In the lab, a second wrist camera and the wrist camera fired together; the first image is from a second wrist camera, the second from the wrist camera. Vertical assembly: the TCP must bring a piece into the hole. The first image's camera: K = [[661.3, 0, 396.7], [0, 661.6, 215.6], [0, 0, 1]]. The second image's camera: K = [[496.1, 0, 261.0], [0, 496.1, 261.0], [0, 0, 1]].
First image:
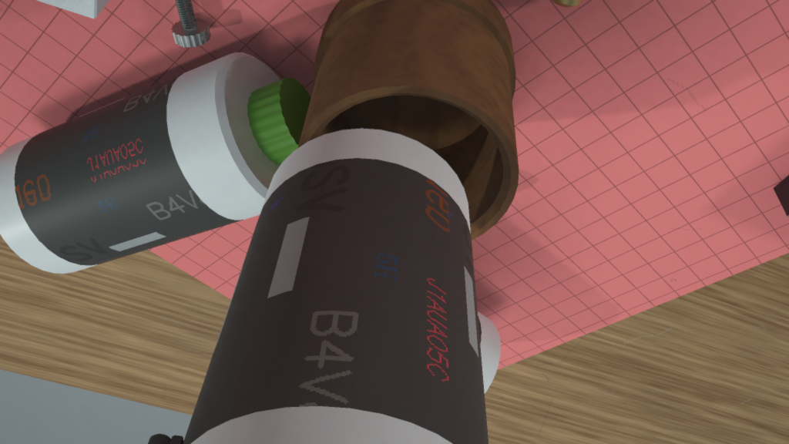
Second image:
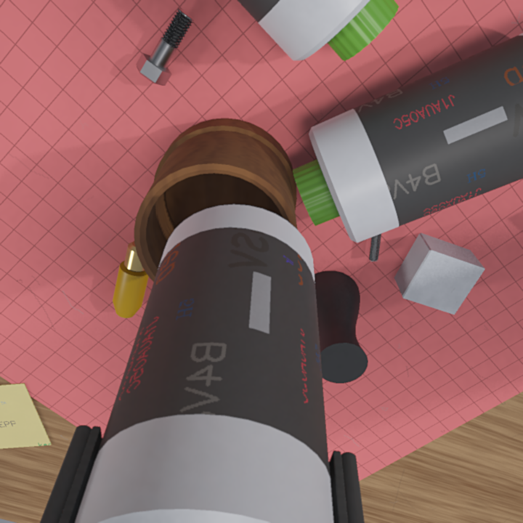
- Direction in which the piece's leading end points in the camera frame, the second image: [0.04, -0.60, 0.80]
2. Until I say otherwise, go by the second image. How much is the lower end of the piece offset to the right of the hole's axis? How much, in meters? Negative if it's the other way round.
0.0093
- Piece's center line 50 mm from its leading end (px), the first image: (350, 359)
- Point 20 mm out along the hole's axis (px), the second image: (211, 269)
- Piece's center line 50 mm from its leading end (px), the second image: (225, 376)
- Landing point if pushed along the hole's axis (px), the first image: (373, 174)
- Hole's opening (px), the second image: (216, 243)
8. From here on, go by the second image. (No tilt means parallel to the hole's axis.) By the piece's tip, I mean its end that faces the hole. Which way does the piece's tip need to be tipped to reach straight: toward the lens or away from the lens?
Away from the lens, by 8.4°.
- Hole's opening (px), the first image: (406, 179)
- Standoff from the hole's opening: 0.0150 m
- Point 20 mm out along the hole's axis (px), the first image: (401, 231)
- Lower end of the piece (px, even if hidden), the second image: (238, 266)
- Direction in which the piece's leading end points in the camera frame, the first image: [0.04, -0.60, 0.80]
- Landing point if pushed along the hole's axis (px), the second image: (240, 246)
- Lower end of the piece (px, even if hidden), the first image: (368, 212)
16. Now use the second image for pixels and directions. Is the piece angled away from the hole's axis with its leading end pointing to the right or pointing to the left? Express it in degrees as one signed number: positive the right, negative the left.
0.3
